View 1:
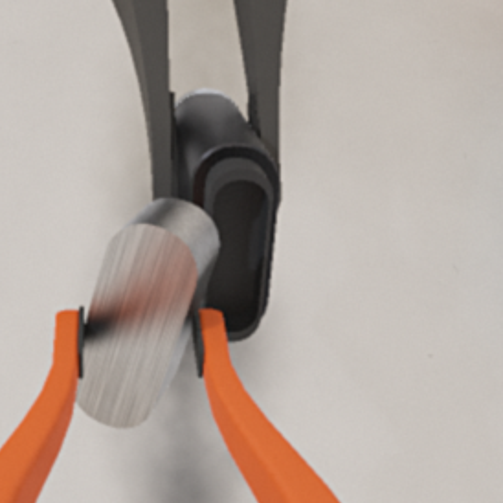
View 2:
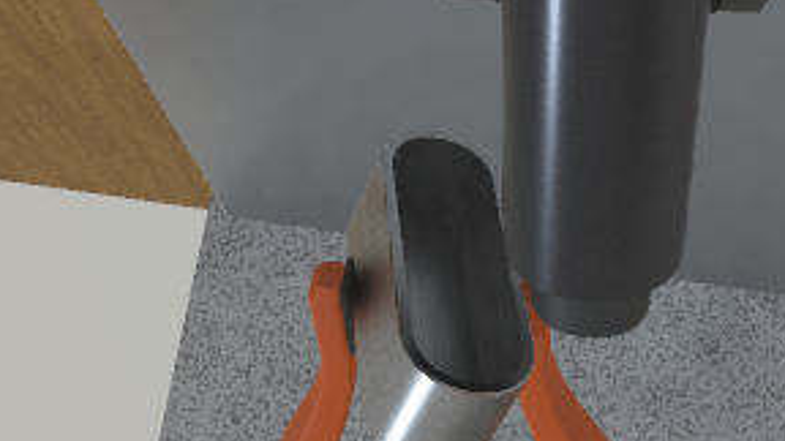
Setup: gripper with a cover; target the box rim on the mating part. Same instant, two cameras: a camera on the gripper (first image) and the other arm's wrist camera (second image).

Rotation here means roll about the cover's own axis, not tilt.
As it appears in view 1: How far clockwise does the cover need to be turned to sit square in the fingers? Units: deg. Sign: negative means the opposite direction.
-15
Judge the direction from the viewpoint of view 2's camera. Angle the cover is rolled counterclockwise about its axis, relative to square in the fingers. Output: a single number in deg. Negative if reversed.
15
